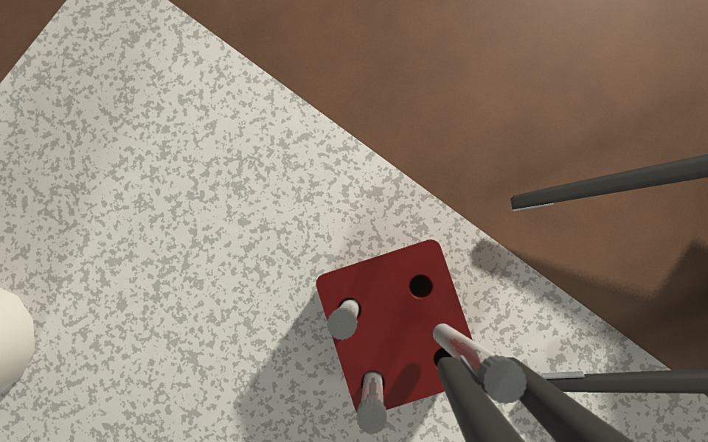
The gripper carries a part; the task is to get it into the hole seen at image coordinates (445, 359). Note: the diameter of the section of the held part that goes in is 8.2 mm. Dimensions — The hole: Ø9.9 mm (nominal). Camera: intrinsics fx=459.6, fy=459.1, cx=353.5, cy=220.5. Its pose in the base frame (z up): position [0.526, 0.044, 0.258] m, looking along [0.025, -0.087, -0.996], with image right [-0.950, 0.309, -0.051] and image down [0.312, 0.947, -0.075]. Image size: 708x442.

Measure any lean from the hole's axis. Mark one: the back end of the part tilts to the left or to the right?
right
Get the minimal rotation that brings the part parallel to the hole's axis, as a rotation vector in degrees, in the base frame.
[0, 3, 0]
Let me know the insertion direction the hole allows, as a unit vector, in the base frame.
[0.00, 0.00, -1.00]
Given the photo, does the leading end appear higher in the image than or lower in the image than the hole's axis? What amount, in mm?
12.9 mm higher
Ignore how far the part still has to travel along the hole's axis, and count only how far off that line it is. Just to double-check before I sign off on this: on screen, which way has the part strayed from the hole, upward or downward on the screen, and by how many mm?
Upward, 12.9 mm
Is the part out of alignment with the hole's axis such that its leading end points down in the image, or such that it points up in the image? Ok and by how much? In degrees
1 degree down
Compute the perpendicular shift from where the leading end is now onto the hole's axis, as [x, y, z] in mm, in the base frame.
[1.5, 13.1, 0.0]
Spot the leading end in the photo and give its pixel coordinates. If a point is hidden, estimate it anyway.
[442, 333]
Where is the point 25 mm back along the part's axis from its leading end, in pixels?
[456, 344]
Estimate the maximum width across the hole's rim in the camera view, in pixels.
24
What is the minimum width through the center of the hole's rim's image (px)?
23
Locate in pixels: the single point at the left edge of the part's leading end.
[433, 333]
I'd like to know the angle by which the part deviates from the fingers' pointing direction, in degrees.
6
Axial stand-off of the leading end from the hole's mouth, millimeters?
Unclear from nearly end-on: probably 1 to 23 mm. A side view would help.
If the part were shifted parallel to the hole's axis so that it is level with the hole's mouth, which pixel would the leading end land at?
[438, 329]
